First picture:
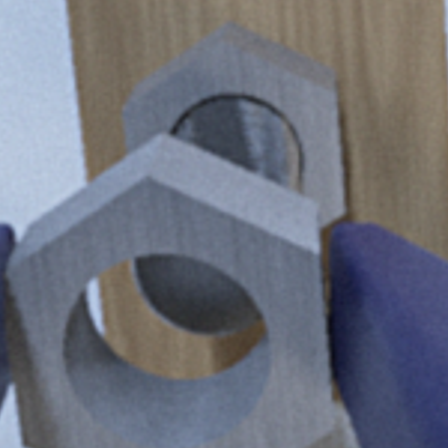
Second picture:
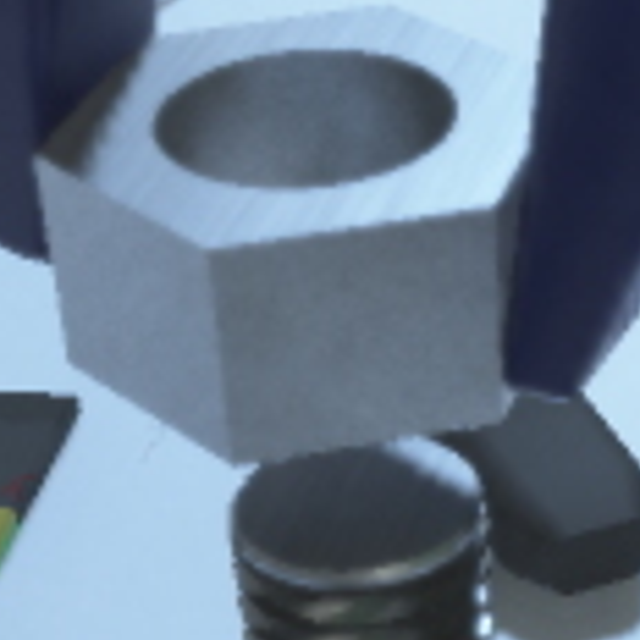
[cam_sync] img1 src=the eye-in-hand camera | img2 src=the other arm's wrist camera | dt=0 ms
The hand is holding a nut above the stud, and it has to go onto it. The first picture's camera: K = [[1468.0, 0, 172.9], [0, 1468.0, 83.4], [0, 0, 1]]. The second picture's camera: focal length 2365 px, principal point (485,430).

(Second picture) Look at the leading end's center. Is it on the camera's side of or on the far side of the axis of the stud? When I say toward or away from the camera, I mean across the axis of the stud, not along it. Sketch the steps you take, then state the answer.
The second picture: leading end at (324,326), stud at (355,498)
The first picture: leading end at (180,291), stud at (208,263)
Let g be the gap along the axis, d the offset away from the second picture's camera, and s the offset to the right in the second picture
s ≈ -0.8 mm
In the second picture it looks 10.1 mm out along the axis: 0.81 g + 0.58 d = 10.1
In the first picture it looks 3.0 mm out along the axis: 0.35 g - 0.71 d - 0.61 s = 3.0
Solving: g = 11.1 mm, d = 1.9 mm
So: Far side

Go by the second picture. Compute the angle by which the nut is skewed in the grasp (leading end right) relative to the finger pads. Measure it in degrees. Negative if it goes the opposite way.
5

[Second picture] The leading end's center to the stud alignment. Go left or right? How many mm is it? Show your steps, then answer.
Leading end at (324,326), stud at (355,498)
Gap along the axis ≈ 11.1 mm
Pushed straight on, it lands at (340,481)
Its miss has a component of 13.4 px left
Scale that way ≈ 16.62 px/mm
Offset = 13.4 / 16.62 = 0.8 mm
So: Right, 0.8 mm
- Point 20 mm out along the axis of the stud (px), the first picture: (189,345)
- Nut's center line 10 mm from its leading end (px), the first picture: (170,335)
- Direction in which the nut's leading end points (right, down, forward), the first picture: [0.09, -0.22, 0.97]
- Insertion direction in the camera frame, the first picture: [0.11, -0.22, 0.97]
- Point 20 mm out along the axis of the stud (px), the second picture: (326,205)
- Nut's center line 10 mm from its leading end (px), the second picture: (310,173)
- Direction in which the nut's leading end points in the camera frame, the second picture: [0.03, 0.82, 0.57]
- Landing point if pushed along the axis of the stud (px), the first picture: (192,250)

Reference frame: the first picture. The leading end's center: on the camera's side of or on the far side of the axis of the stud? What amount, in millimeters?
Camera's side, 0.9 mm
